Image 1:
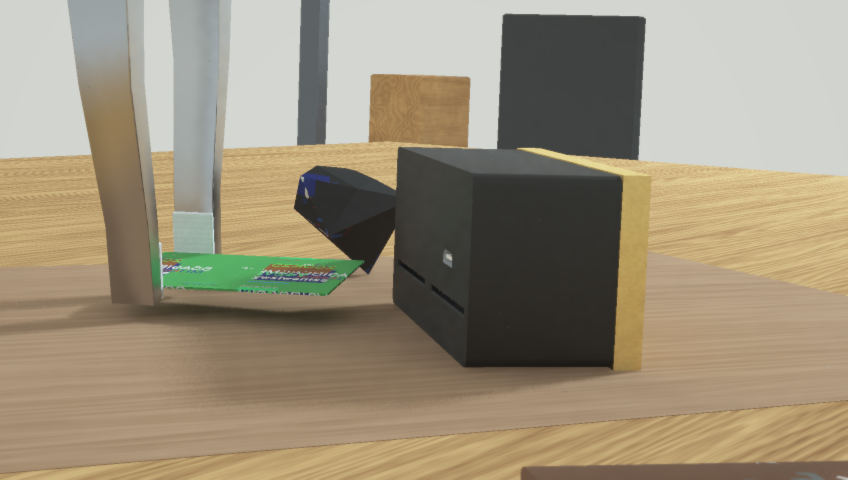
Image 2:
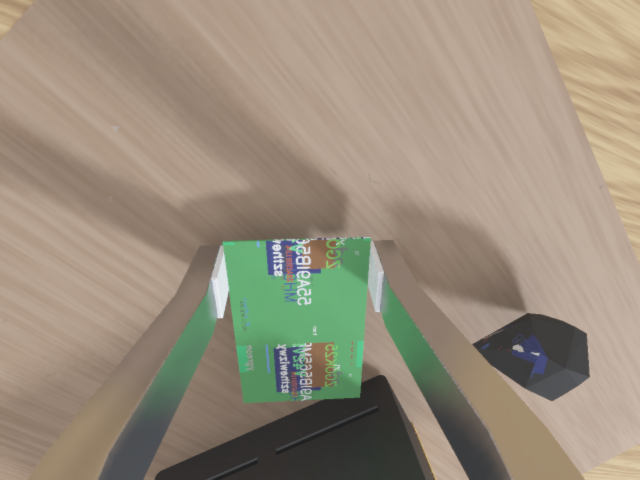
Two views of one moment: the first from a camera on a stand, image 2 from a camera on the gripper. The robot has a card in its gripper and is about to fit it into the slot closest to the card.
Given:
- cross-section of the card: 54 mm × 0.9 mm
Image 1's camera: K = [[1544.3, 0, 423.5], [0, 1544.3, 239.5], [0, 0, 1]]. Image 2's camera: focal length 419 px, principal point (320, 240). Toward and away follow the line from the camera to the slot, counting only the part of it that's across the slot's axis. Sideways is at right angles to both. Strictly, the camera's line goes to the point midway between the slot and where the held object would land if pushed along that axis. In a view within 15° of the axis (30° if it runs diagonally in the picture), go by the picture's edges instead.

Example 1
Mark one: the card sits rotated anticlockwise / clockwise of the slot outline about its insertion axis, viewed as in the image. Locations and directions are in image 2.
clockwise

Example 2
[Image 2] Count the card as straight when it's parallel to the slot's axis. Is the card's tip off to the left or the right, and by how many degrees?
The left, 23°

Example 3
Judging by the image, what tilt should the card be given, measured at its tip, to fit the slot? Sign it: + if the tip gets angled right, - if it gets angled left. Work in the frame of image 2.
23°

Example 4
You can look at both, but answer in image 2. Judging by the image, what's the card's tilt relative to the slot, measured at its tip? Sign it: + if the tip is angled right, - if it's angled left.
-23°

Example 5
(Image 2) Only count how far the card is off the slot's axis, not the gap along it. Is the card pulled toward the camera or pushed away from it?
pushed

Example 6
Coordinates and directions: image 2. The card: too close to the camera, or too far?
Too far
